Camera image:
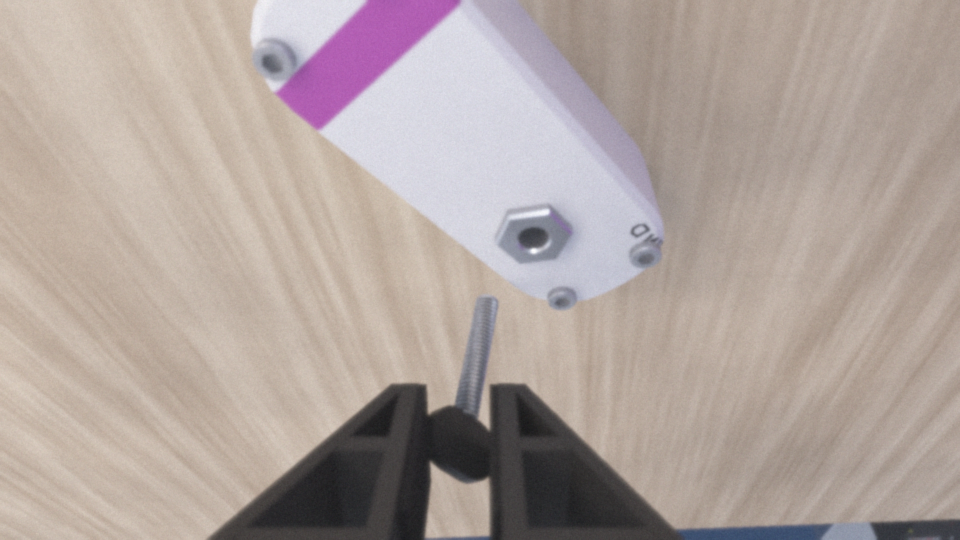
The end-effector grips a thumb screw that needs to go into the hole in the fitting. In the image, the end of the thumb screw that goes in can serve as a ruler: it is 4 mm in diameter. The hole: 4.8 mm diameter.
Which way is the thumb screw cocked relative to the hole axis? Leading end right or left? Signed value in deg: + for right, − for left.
9
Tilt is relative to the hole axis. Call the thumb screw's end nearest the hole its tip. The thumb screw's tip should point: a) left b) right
a
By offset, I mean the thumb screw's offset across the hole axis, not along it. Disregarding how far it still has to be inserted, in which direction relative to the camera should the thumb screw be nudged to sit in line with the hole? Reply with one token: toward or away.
toward
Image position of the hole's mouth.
(533, 240)
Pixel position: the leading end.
(487, 301)
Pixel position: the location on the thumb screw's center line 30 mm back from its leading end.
(455, 467)
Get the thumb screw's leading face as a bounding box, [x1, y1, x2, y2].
[476, 293, 498, 308]
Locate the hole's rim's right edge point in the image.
(549, 239)
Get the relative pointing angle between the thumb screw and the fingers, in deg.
25°
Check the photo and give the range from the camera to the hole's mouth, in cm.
9.3 cm
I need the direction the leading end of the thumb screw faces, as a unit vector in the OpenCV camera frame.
[0.15, -0.72, 0.68]
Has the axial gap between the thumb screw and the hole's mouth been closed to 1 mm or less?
Yes
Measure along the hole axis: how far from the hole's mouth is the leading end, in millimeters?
0.4 mm
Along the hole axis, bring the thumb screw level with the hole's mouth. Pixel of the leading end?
(487, 299)
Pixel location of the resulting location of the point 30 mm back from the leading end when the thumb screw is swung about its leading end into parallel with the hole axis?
(488, 470)
